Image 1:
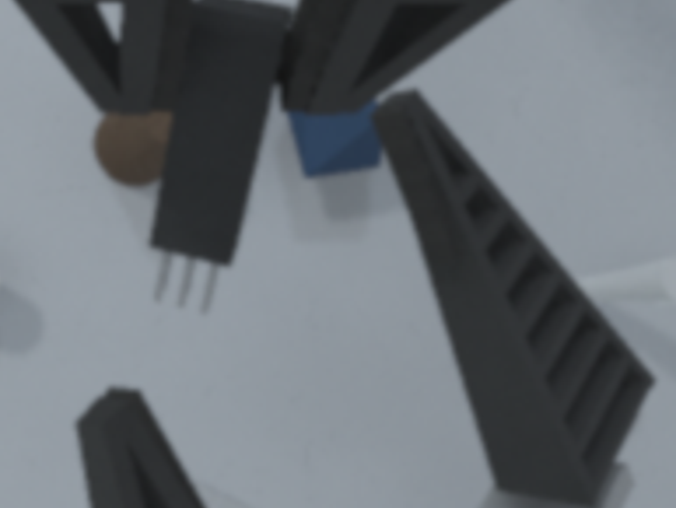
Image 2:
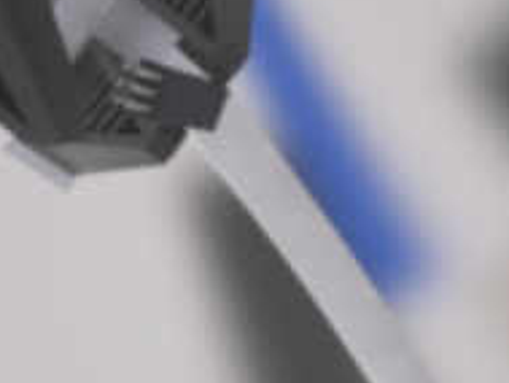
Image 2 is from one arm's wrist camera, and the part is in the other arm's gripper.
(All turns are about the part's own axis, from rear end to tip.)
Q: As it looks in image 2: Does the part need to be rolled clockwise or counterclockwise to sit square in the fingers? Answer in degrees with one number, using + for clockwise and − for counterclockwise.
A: 16
